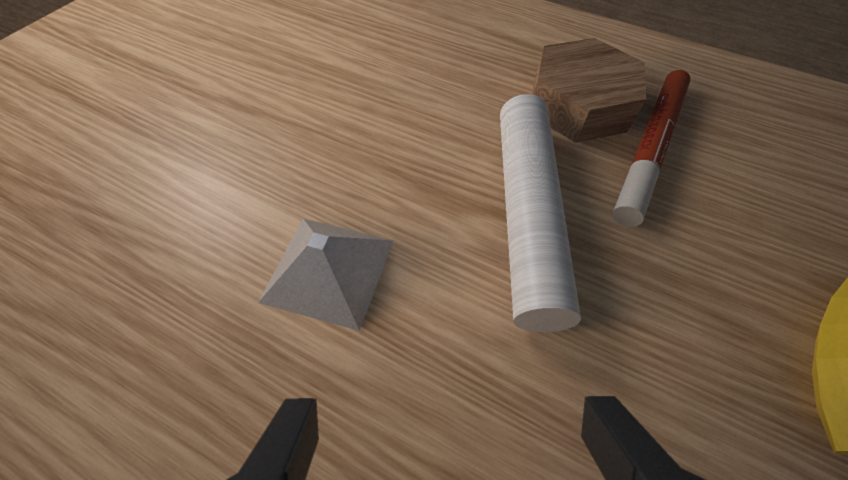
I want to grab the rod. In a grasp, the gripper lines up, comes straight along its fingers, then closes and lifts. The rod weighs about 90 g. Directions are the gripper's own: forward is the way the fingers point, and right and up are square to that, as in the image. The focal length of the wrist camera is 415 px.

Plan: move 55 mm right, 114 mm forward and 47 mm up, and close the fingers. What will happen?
It's held firmly, and lifts cleanly.

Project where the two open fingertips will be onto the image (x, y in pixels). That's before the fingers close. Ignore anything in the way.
(467, 202) and (608, 203)
